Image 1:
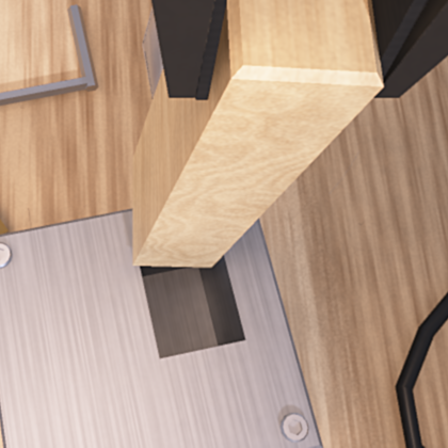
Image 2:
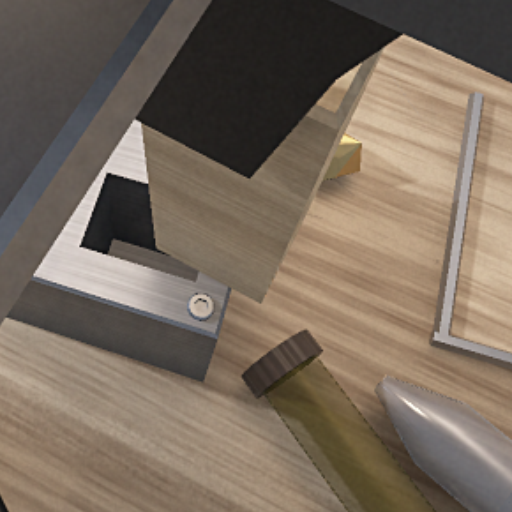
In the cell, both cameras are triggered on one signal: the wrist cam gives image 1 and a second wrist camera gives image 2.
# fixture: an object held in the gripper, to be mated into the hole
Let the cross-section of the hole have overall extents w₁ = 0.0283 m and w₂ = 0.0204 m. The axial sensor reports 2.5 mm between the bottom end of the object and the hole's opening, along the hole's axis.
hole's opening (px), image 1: (188, 289)
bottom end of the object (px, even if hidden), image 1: (170, 213)
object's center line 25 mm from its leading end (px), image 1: (189, 179)
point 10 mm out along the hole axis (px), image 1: (192, 280)
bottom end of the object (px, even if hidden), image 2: (226, 242)
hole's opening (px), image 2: (149, 225)
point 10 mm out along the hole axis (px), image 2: (150, 208)
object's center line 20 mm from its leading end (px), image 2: (230, 216)
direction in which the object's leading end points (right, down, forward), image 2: [0.11, 0.36, 0.93]
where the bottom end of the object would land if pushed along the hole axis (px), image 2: (225, 245)
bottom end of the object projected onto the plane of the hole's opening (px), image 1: (169, 216)

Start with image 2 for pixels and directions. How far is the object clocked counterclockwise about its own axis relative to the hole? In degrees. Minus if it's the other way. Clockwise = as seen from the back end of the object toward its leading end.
-11.9

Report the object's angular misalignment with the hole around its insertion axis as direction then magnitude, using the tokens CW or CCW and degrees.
CW 11.9

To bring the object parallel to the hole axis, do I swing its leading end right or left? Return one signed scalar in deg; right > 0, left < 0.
-1.9

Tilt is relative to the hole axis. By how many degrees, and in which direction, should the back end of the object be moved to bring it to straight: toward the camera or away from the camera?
5.5°, away from the camera

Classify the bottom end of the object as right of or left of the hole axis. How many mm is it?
18.1 mm right

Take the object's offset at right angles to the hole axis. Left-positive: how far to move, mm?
18.1 mm
